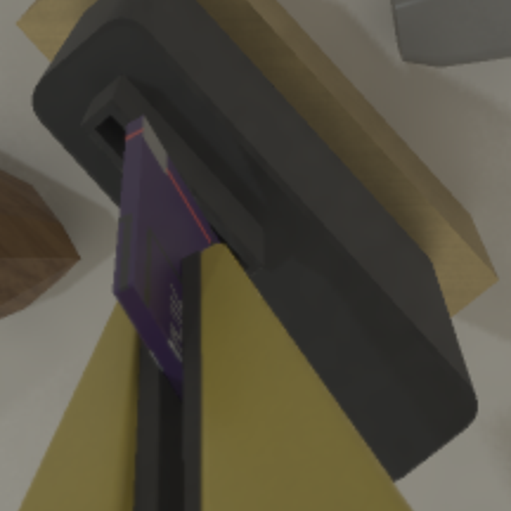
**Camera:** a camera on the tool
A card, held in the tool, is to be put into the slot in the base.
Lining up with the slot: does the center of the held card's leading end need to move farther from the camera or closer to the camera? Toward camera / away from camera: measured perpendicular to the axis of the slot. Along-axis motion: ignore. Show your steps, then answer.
Leading end at x=187, y=205, slot at x=171, y=197
Gap along the axis ≈ 6.8 mm
Pushed straight in, it lands at x=191, y=181
Its miss has a component of 19.4 px closer to the camera
Scale that way ≈ 8.08 px/mm
Offset = 19.4 / 8.08 = 2.4 mm
Answer: farther

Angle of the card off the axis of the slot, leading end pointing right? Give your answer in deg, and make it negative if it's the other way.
-5

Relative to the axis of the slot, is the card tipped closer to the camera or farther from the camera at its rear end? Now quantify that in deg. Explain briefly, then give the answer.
Leading end at x=187, y=205
10 mm back along its center line: x=188, y=254
If it were straight, that would be at x=181, y=244
The difference has a component of 8.8 px farther from the camera
At about 9.18 px/mm, that's 8.8 / 9.18 = 1.0 mm
Its rear end leans asin(1.0 / 10) = 6° that way, so its leading end points closer to the camera
Answer: farther, 6°

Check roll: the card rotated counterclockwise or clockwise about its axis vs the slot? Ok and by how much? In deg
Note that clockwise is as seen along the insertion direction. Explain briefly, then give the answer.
Across its leading end, its midline runs from x=179, y=209 to x=195, y=201
Matched to the slot, that would run from x=180, y=211 to x=194, y=199
So it's rolled about 14° clockwise
Answer: clockwise, 14°

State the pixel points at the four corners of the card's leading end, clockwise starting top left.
x=127, y=122, x=143, y=114, x=245, y=285, x=229, y=292

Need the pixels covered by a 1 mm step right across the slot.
8.4
